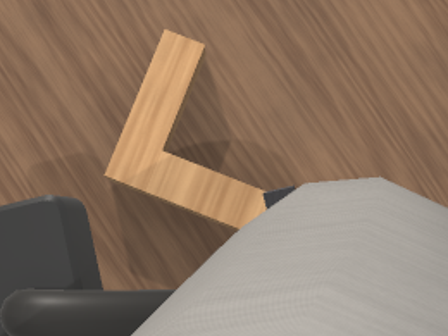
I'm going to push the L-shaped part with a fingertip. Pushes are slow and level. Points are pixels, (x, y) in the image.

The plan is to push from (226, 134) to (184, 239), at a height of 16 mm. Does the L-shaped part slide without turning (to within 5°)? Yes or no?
No
